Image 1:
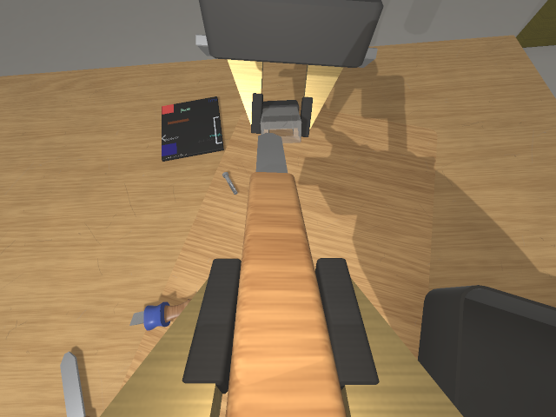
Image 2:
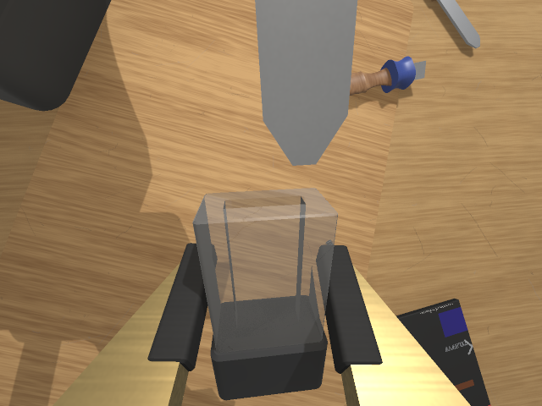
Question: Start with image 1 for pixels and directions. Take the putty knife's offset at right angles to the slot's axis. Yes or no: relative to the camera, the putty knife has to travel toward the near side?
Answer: No
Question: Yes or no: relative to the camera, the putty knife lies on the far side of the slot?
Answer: No
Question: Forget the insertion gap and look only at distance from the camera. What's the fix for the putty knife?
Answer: Move it away from the camera.
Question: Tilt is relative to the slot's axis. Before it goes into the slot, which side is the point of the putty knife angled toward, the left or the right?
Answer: It's angled toward the left.
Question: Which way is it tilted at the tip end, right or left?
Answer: left
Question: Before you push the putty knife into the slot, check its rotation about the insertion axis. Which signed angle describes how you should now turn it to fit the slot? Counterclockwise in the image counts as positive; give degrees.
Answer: +6°
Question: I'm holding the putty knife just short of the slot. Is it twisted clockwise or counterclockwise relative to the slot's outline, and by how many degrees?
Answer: Clockwise, 6 degrees.
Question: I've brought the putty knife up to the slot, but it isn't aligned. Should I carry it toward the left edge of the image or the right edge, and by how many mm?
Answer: The right edge, 7 mm
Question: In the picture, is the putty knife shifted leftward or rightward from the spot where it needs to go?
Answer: It's shifted leftward.
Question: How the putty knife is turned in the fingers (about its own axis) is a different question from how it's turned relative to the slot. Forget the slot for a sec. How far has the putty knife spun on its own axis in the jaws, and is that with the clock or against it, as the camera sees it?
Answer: 5 degrees with the clock
